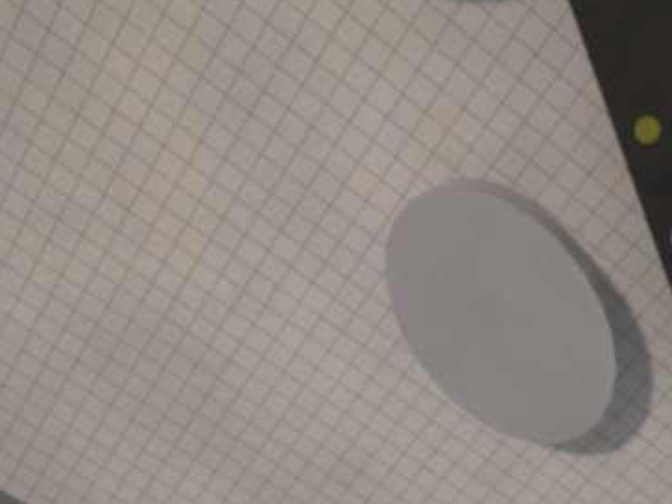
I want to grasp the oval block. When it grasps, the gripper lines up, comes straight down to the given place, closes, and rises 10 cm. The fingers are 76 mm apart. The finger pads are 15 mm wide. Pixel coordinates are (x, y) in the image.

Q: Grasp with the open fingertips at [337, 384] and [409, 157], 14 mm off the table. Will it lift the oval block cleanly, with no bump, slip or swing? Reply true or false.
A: false
